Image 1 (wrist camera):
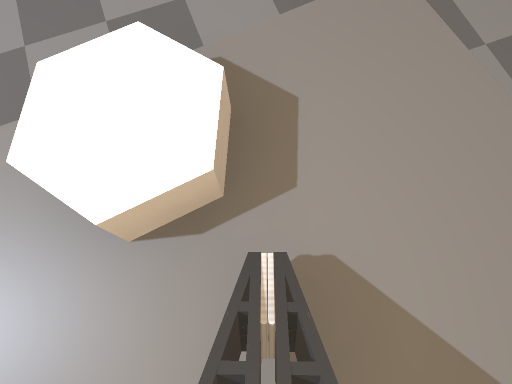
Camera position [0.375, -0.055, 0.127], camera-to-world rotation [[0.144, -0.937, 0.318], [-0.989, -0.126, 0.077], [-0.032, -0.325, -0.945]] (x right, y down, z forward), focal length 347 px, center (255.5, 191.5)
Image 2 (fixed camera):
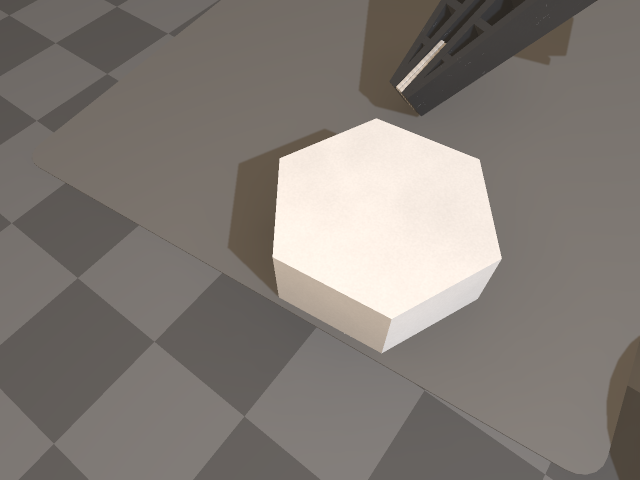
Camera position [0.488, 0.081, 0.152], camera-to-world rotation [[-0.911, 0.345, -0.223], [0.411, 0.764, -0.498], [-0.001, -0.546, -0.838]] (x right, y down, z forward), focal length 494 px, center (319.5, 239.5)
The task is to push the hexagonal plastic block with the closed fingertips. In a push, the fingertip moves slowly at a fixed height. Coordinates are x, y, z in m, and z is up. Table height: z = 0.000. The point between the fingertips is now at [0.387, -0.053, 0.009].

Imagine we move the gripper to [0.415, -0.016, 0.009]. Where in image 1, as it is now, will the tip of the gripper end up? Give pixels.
[177, 179]

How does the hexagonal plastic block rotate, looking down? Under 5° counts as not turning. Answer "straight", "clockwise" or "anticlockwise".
straight
